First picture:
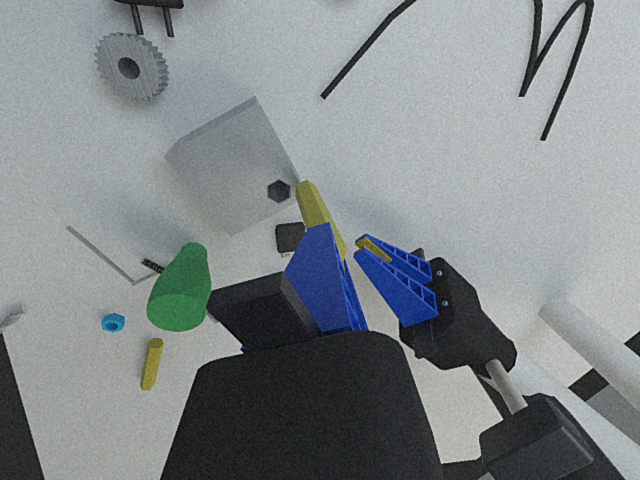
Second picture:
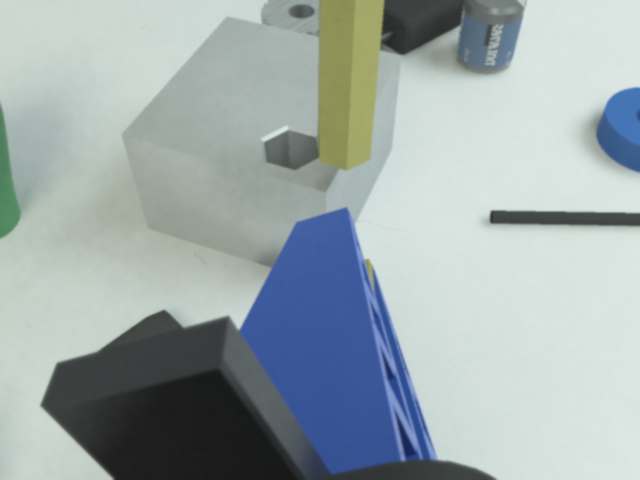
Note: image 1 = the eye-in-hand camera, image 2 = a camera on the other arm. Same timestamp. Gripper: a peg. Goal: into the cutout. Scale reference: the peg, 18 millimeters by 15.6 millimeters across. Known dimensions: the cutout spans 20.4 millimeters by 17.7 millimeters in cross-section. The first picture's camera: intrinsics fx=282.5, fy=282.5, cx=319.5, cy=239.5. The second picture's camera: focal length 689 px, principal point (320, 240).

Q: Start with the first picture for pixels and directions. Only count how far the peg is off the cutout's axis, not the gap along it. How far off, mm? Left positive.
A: -21 mm
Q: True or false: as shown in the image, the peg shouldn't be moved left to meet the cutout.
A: False
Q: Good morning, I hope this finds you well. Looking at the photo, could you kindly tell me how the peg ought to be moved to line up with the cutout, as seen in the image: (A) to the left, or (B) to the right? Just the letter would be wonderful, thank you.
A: A
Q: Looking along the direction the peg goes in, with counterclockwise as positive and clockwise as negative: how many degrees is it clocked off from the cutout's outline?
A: -4°
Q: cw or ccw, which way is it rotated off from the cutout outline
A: cw
